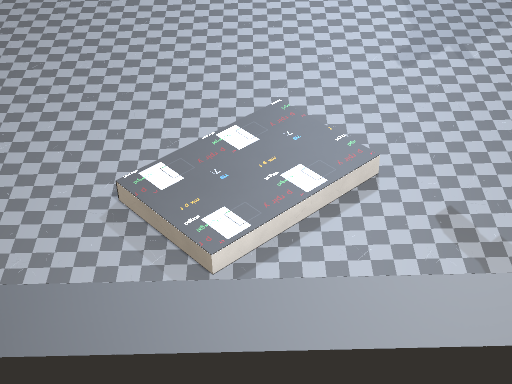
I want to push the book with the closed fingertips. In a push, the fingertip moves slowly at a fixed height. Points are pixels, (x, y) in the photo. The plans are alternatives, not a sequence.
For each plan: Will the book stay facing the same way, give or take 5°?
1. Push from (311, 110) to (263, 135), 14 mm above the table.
No.
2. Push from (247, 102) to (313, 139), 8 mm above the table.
No.
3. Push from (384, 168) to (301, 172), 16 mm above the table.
No.
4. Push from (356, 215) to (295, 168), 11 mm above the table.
No.
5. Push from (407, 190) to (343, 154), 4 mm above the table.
No.
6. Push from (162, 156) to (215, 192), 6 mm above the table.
No.
